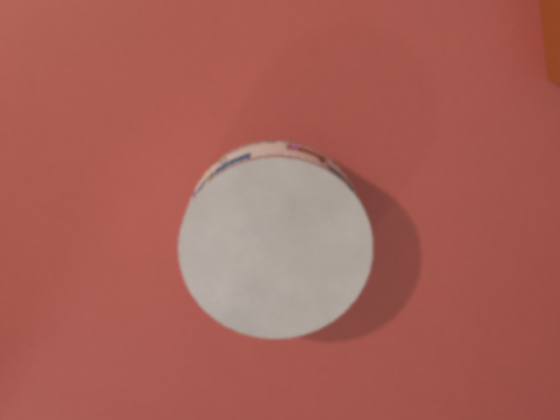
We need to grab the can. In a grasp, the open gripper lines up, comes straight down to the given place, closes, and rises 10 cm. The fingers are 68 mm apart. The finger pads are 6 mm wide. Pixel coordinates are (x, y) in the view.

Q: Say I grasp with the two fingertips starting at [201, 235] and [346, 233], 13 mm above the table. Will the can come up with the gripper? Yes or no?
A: No
